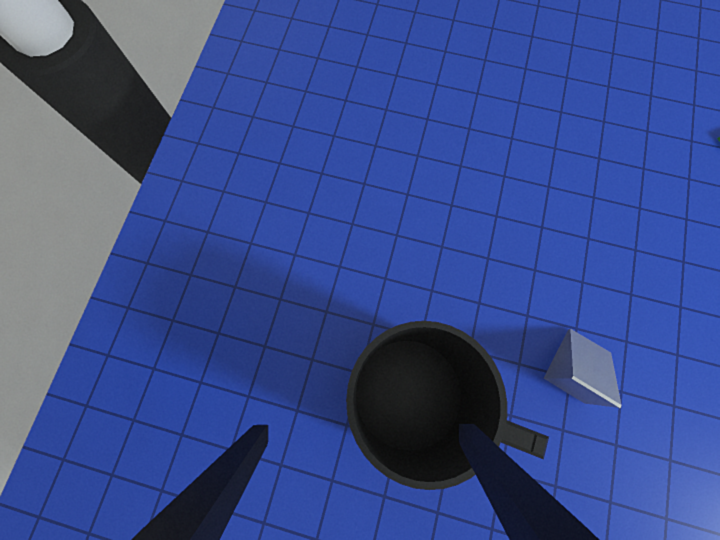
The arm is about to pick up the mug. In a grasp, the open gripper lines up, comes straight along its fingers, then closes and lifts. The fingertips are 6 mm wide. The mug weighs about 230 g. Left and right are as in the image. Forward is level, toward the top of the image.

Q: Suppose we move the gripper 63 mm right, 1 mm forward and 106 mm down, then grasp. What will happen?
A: It's held firmly, and lifts cleanly.
